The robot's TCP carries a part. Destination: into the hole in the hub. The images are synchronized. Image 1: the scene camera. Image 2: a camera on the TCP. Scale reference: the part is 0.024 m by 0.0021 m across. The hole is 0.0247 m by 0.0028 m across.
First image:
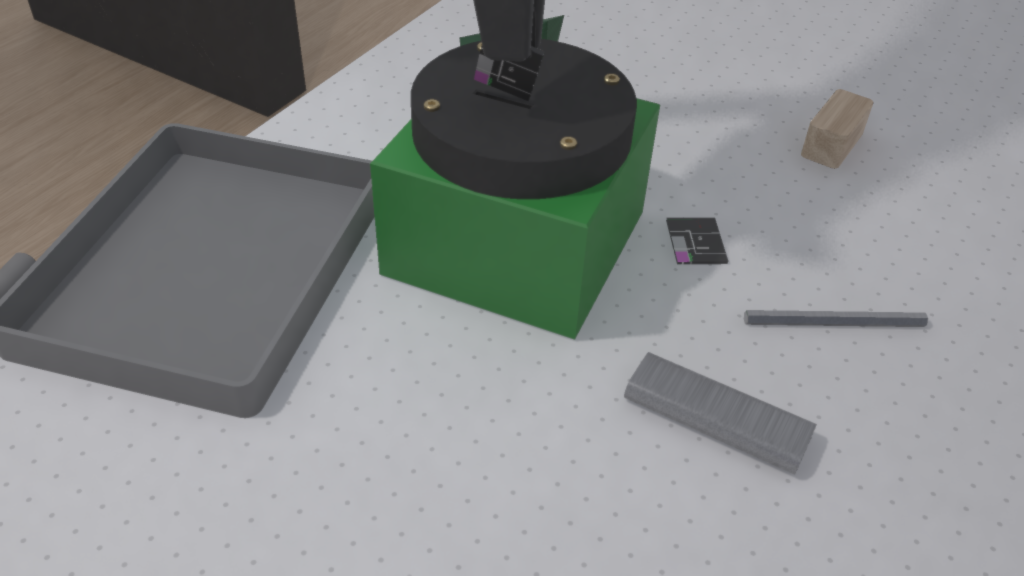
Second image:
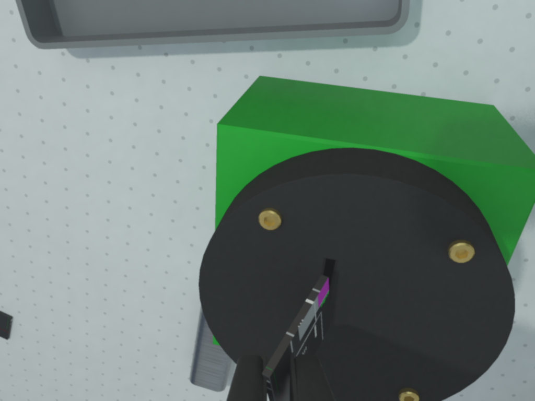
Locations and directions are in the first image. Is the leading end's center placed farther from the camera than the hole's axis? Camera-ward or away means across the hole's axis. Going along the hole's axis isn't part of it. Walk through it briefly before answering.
The first image: leading end at x=501, y=88, hole at x=503, y=98
The second image: leading end at x=326, y=300, hole at x=324, y=293
Let g be the gap along the axis, d the offset away from the first image's camera, and s the offset to the right in the first image
s ≈ -0.6 mm
In the first image it looks 4.1 mm out along the axis: 0.84 g + 0.54 d = 4.1
In the second image it looks 0.7 mm across the axis (right is positive): 0.94 d + 0.35 s = 0.7
Solving: g = 4.3 mm, d = 1.0 mm
Final answer: yes
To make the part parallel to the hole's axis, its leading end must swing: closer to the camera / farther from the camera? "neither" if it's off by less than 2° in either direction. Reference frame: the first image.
closer
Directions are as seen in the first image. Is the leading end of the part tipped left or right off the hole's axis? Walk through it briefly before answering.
Leading end at x=501, y=88
10 mm back along its center line: x=505, y=74
If it were straight, that would be at x=502, y=67
The difference has a component of 3.3 px right
At about 2.49 px/mm, that's 3.3 / 2.49 = 1.3 mm
Its back end leans asin(1.3 / 10) = 7° that way, so its leading end points left
Final answer: left
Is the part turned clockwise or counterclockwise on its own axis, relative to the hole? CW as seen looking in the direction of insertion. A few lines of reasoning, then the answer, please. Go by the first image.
Across its leading end, its midline runs from x=474, y=77 to x=529, y=99
Matched to the hole, that would run from x=475, y=75 to x=528, y=101
So it's rolled about 6° counterclockwise
Final answer: counterclockwise
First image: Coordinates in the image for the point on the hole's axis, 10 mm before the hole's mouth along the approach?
x=503, y=77
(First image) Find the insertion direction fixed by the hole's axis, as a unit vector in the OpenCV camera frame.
[-0.03, 0.72, 0.69]
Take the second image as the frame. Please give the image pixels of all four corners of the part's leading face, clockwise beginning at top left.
x=321, y=274, x=328, y=276, x=330, y=324, x=324, y=322
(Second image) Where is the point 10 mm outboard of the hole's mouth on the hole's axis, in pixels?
x=321, y=316
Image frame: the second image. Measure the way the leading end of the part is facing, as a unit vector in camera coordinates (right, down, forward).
[0.51, -0.62, 0.60]
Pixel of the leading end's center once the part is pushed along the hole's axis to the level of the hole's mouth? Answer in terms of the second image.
x=327, y=291
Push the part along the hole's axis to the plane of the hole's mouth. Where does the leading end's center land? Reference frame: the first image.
x=501, y=97
